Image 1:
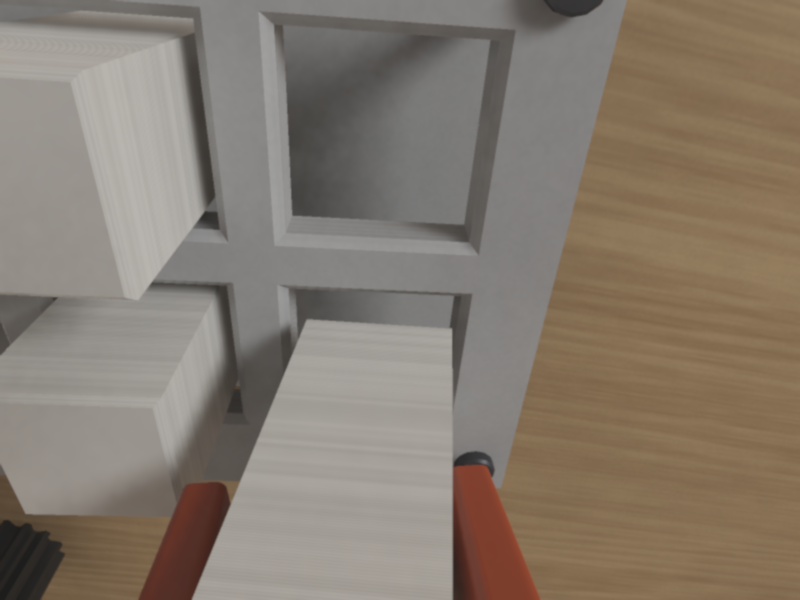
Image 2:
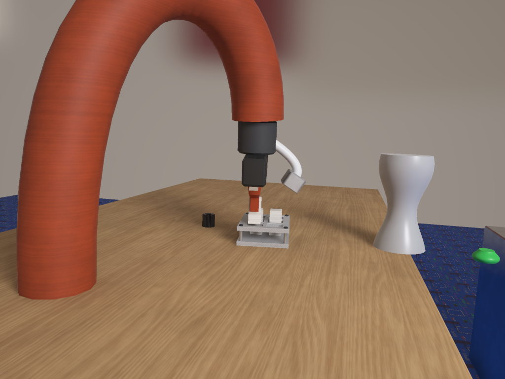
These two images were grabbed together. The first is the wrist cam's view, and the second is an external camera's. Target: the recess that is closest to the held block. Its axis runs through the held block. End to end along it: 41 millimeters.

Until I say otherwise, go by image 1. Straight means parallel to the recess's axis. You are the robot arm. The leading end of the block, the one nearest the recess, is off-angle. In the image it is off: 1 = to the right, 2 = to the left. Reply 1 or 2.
1
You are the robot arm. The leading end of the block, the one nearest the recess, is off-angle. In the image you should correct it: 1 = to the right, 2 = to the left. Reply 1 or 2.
2
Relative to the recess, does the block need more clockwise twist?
Yes.
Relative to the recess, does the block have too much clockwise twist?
No.
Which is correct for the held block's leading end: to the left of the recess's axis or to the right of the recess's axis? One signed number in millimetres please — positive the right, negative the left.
1
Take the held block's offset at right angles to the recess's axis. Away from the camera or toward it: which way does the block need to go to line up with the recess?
toward
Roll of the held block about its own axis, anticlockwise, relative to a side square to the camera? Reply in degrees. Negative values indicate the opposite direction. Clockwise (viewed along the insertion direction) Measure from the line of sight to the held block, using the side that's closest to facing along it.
8
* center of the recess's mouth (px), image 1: [372, 365]
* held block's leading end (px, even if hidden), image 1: [379, 376]
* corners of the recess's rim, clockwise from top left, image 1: [286, 293], [462, 300], [443, 425], [294, 420]
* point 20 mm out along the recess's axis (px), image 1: [367, 483]
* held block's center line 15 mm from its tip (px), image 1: [364, 461]
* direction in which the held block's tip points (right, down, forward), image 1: [0.08, -0.54, 0.84]
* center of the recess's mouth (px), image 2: [255, 224]
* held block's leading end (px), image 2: [254, 223]
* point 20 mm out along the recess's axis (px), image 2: [255, 211]
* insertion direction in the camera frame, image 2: [-0.04, 0.99, 0.15]
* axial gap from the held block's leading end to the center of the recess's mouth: 1 mm
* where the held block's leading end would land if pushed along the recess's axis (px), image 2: [254, 224]
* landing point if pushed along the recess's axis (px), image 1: [379, 371]
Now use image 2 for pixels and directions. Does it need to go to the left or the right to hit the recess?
right
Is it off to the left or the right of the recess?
left
